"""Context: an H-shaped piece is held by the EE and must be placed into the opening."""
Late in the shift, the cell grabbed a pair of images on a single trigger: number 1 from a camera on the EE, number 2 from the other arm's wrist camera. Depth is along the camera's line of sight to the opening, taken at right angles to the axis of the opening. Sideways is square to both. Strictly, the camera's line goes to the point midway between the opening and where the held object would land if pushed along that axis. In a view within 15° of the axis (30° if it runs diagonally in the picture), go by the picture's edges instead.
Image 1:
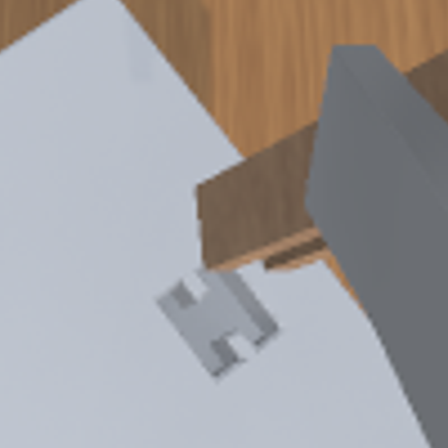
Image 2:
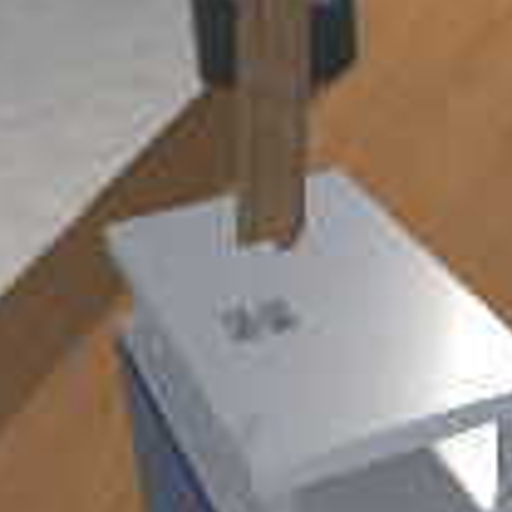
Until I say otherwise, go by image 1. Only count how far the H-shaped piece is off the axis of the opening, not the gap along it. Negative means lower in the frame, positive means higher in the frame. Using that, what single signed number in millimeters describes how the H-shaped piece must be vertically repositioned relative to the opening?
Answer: -7 mm
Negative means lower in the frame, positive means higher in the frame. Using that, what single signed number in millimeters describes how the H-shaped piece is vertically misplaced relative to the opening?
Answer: +7 mm
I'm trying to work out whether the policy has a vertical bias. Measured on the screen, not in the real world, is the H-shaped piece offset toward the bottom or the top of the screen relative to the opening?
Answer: Top
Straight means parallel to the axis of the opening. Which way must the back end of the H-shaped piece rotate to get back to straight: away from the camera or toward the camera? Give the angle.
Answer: Away from the camera, 6.4°
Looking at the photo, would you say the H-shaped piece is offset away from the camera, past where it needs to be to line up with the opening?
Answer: No
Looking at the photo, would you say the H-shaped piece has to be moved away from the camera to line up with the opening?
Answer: Yes
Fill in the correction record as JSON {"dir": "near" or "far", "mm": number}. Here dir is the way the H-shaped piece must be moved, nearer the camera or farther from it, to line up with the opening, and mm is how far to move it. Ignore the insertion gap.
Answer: {"dir": "far", "mm": 3}
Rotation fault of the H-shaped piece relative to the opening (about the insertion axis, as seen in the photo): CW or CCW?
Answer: CW
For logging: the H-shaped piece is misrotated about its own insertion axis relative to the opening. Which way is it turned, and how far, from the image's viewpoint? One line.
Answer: clockwise 33.4 degrees
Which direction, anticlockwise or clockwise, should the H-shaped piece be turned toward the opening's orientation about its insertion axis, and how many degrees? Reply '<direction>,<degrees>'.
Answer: anticlockwise,33.4
